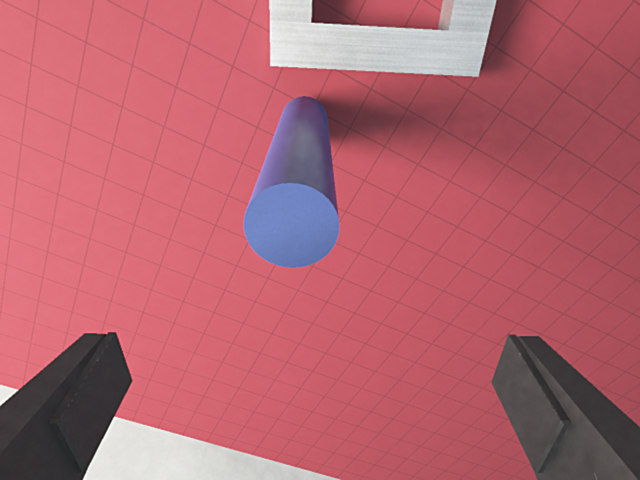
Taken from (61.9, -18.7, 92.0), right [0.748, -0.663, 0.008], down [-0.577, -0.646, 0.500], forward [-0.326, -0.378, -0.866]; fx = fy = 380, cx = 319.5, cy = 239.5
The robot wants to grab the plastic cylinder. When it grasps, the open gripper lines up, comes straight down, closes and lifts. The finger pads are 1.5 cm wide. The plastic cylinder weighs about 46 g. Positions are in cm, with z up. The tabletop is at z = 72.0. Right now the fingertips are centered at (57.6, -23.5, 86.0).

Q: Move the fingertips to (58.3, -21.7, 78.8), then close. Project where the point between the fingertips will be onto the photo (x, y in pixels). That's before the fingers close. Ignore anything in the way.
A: (296, 168)

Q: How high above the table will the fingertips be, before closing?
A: 6.8 cm

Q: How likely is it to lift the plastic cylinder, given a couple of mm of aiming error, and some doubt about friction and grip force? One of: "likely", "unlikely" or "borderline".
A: likely
